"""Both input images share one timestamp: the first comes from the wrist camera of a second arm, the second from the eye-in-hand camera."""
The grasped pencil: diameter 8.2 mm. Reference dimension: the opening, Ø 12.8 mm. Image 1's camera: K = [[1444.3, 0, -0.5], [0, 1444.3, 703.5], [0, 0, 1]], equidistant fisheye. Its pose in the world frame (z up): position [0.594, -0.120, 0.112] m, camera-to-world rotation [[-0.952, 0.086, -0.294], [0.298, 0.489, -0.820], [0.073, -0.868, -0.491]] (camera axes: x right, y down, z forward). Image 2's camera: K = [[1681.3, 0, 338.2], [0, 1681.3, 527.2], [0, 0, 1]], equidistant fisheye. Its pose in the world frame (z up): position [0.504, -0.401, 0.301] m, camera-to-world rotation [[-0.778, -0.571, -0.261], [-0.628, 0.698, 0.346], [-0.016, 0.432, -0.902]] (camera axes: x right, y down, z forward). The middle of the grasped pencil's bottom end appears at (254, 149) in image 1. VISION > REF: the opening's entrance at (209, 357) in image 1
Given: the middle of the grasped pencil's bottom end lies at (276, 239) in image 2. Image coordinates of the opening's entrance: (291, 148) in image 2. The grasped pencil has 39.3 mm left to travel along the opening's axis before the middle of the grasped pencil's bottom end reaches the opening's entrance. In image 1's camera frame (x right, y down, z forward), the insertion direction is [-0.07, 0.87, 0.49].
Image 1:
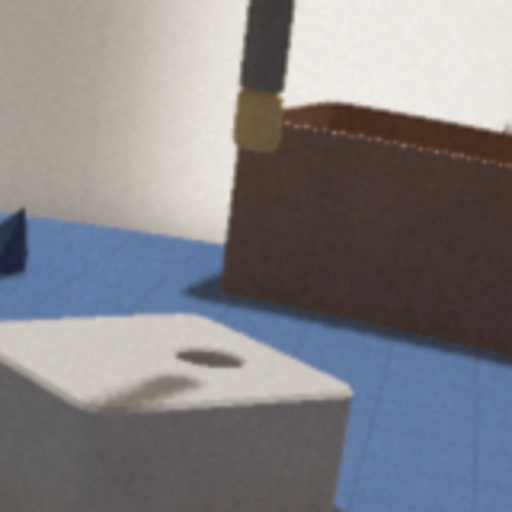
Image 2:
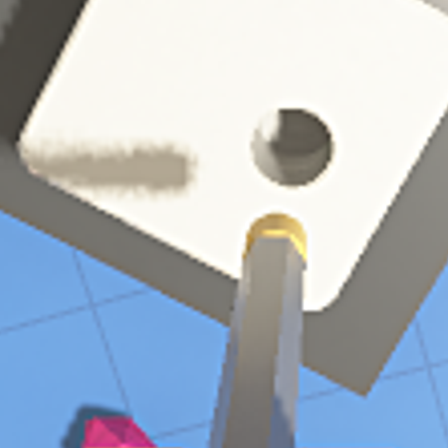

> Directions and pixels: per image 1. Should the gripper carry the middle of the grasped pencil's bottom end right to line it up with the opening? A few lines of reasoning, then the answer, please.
Leading end at (254, 149), opening at (209, 357)
Gap along the axis ≈ 39.3 mm
Pushed straight in, it lands at (227, 362)
Its miss has a component of 17.8 px right
Scale that way ≈ 5.51 px/mm
Offset = 17.8 / 5.51 = 3.2 mm
Answer: No
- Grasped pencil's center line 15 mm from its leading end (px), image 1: (264, 65)
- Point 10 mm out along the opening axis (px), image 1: (216, 304)
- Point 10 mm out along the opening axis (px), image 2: (288, 163)
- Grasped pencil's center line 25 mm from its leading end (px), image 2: (269, 296)
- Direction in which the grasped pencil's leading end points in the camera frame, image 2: [0.00, -0.43, 0.90]
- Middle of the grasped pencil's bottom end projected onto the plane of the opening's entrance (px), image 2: (289, 171)
